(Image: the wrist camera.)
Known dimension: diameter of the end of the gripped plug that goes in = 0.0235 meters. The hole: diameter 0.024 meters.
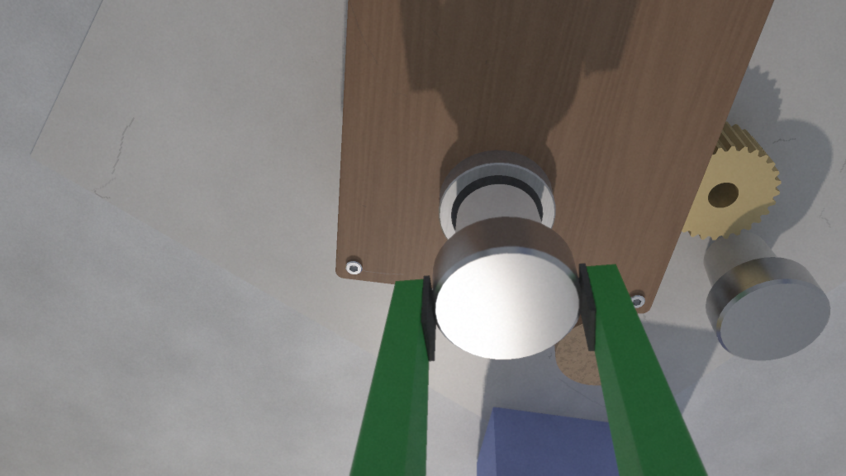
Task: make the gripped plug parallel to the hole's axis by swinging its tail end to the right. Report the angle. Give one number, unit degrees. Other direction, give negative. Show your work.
Leading end at (497, 218)
30 mm back along its center line: (505, 294)
If it were straight, that would be at (503, 290)
The difference has a component of 2.1 px to the right
At about 4.52 px/mm, that's 2.1 / 4.52 = 0.5 mm
Its tail end leans asin(0.5 / 30) = 1° that way, so its leading end points to the left
Answer: -1
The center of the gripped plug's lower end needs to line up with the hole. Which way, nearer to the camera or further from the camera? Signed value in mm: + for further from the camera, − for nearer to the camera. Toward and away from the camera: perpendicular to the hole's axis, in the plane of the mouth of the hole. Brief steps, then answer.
Leading end at (497, 218), hole at (496, 215)
Gap along the axis ≈ 1.7 mm
Pushed straight in, it lands at (497, 215)
Its miss has a component of 0.3 px nearer to the camera
Scale that way ≈ 3.24 px/mm
Offset = 0.3 / 3.24 = 0.1 mm
Answer: 0.1
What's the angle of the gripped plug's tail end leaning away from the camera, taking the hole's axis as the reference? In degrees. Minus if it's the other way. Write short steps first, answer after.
Leading end at (497, 218)
30 mm back along its center line: (505, 294)
If it were straight, that would be at (503, 290)
The difference has a component of 4.2 px further from the camera
At about 3.51 px/mm, that's 4.2 / 3.51 = 1.2 mm
Its tail end leans asin(1.2 / 30) = 2° that way, so its leading end points nearer to the camera
Answer: 2
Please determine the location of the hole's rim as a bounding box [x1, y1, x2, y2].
[451, 175, 542, 252]
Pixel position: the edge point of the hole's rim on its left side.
(451, 219)
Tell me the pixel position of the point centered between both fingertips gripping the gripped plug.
(505, 289)
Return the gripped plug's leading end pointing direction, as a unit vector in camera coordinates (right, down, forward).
[0.03, -0.60, 0.80]
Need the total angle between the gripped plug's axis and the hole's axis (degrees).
2°
